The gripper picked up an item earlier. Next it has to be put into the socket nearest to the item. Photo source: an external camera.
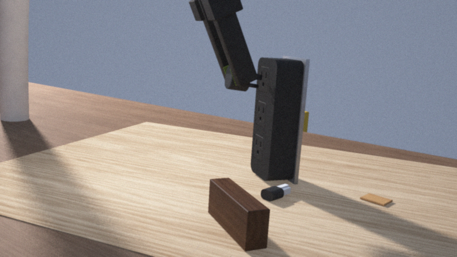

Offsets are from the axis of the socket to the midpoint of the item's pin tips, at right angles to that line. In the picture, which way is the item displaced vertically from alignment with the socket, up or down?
Down
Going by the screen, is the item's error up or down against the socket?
The error is down on the screen.
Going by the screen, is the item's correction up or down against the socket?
The correction is up on the screen.
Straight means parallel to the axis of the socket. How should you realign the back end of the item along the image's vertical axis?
Tilt it down
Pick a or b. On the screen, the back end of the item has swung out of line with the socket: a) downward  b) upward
b
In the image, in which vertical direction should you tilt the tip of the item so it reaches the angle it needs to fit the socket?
Up
